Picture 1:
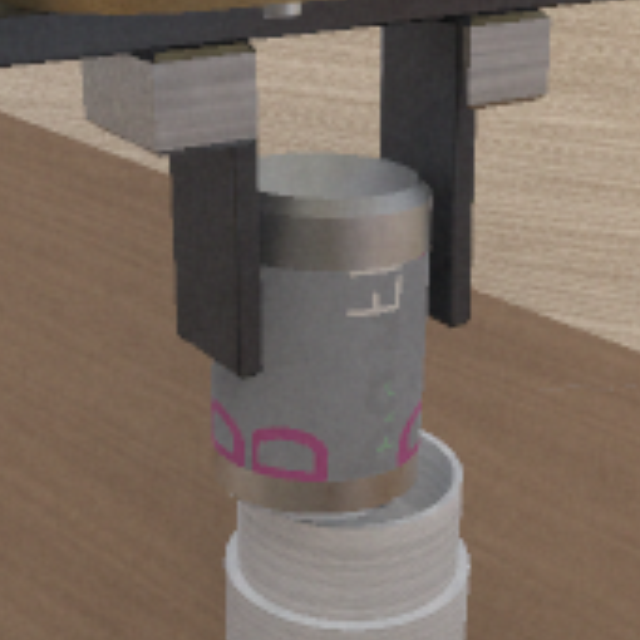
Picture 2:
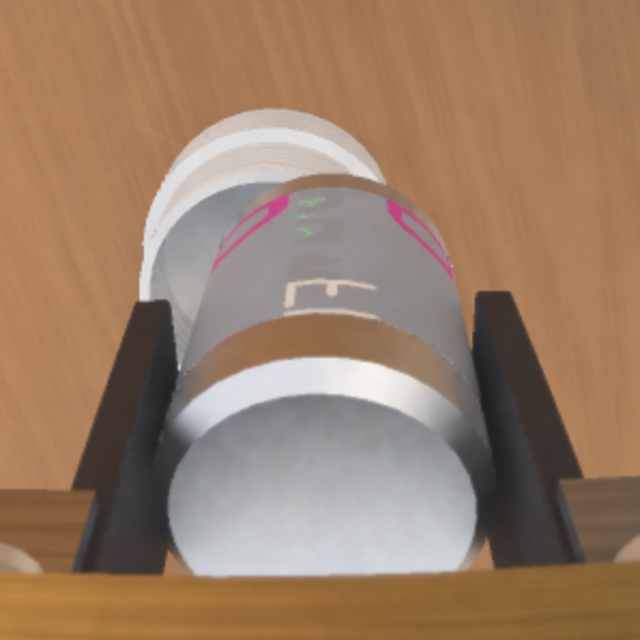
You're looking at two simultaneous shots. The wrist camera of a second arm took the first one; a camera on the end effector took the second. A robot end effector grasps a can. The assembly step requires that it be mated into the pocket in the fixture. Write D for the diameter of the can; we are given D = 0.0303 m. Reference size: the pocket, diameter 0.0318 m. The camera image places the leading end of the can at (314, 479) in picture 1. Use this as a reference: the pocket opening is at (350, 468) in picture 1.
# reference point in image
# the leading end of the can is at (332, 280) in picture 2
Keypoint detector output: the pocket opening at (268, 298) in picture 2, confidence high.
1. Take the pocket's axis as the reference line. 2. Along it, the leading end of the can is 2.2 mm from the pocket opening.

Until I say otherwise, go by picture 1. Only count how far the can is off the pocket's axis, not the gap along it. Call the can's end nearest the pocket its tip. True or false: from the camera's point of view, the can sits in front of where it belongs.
True
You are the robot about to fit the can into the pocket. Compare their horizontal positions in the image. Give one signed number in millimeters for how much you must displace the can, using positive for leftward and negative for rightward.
-5.3 mm
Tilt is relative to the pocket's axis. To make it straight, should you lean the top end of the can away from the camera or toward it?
toward
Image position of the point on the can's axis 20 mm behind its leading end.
(318, 352)
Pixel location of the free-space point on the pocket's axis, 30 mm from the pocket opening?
(356, 288)
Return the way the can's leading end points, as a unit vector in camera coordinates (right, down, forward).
[-0.03, 0.95, 0.32]
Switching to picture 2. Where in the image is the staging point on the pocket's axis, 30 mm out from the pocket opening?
(259, 414)
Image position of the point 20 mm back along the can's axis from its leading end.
(329, 361)
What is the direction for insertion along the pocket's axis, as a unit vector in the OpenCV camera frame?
[0.05, -0.45, 0.89]
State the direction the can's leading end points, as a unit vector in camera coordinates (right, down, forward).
[0.10, -0.51, 0.86]
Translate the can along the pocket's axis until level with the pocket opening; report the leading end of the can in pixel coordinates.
(332, 274)
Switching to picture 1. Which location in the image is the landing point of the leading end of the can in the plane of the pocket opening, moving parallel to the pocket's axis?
(314, 492)
